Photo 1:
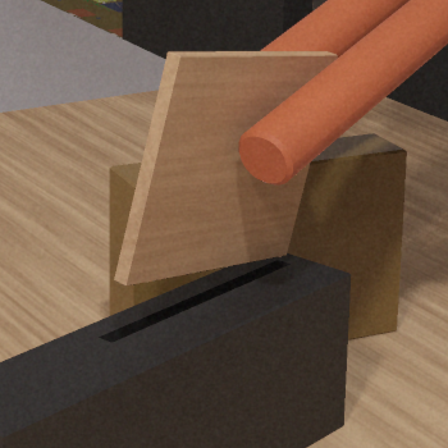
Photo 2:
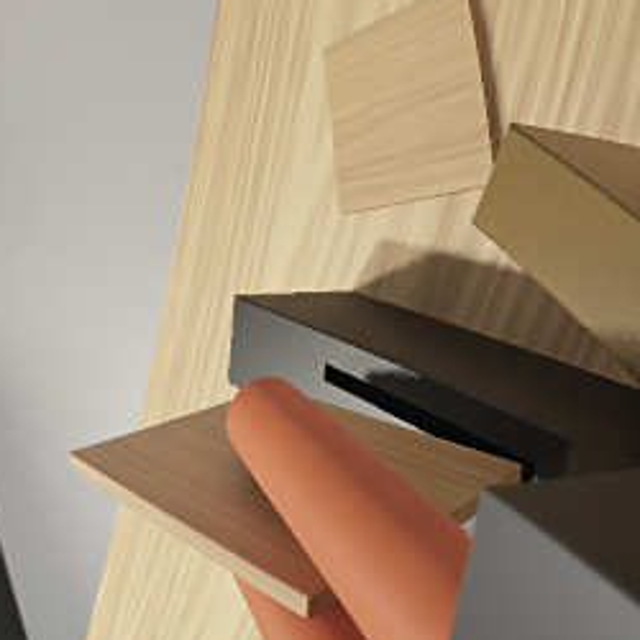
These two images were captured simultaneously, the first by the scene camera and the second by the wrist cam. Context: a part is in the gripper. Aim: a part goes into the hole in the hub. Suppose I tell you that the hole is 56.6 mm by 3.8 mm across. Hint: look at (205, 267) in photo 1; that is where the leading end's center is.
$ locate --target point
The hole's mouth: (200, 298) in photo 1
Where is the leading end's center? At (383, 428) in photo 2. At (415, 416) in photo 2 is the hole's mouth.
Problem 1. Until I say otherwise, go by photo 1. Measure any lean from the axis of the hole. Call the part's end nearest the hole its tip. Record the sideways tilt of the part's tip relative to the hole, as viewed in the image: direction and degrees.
Left, 12°
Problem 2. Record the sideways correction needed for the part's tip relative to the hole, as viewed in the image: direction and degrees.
Right, 12°
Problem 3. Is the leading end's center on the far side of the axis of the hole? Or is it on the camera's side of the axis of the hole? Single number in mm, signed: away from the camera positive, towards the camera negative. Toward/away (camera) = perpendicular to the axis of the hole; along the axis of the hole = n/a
-0.8
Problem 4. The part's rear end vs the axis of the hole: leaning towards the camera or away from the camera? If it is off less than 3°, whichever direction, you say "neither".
Away
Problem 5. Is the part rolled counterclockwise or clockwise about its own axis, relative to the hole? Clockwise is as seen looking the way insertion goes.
Counterclockwise
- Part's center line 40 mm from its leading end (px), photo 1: (251, 83)
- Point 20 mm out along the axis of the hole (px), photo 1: (201, 208)
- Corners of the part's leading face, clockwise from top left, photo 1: (113, 280), (274, 250), (286, 255), (126, 286)
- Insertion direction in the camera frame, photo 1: [-0.02, 0.96, 0.28]
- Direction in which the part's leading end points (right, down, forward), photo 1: [-0.23, 0.95, 0.20]
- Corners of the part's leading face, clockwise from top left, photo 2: (274, 385), (522, 464), (520, 483), (274, 400)
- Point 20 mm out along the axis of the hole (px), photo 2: (326, 430)
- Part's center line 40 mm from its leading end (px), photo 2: (201, 507)
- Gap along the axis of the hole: 7.3 mm
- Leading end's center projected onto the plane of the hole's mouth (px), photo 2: (414, 423)
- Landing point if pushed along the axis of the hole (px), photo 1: (205, 300)
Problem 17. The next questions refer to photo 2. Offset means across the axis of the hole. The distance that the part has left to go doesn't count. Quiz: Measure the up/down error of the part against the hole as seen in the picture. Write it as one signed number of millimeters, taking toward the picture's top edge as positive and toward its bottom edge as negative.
-1.2 mm
